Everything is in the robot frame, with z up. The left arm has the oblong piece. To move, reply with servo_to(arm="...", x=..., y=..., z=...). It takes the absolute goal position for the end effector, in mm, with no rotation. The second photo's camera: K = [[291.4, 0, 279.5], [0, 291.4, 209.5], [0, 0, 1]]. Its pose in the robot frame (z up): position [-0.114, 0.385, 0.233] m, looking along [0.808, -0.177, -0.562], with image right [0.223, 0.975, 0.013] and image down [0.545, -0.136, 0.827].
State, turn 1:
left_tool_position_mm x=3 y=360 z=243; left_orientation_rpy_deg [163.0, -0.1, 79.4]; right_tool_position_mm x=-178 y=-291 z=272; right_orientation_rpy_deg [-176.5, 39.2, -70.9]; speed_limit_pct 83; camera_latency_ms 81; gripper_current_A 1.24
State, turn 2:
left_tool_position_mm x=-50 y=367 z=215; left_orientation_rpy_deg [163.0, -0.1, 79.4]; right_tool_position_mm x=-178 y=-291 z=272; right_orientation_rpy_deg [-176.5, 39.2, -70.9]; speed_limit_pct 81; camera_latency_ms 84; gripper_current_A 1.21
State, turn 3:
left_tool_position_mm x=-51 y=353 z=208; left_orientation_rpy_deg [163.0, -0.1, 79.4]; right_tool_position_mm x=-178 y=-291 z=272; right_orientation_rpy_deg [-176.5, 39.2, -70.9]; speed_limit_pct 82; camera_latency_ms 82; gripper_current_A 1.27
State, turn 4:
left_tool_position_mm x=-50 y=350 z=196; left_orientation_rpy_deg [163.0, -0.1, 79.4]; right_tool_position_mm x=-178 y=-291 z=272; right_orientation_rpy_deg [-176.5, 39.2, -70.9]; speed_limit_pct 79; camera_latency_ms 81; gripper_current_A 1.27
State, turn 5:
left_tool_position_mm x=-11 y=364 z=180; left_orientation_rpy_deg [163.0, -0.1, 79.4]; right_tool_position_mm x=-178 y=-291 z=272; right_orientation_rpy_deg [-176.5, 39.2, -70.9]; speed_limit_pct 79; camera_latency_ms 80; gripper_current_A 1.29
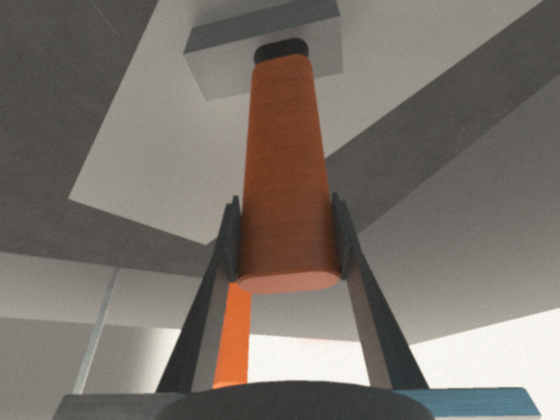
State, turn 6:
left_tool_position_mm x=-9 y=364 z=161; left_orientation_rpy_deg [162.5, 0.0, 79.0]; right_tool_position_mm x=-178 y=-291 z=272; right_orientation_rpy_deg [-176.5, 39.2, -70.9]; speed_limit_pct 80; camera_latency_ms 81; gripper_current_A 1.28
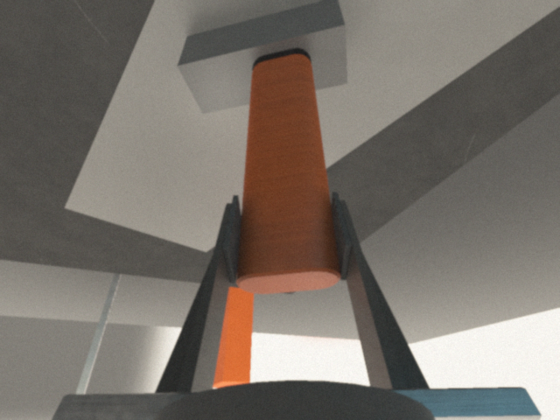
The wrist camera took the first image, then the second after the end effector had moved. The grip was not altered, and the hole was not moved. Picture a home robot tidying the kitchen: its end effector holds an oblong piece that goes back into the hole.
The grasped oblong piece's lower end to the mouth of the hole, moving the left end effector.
servo_to(arm="left", x=-9, y=364, z=155)
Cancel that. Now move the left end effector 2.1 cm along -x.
servo_to(arm="left", x=-30, y=364, z=161)
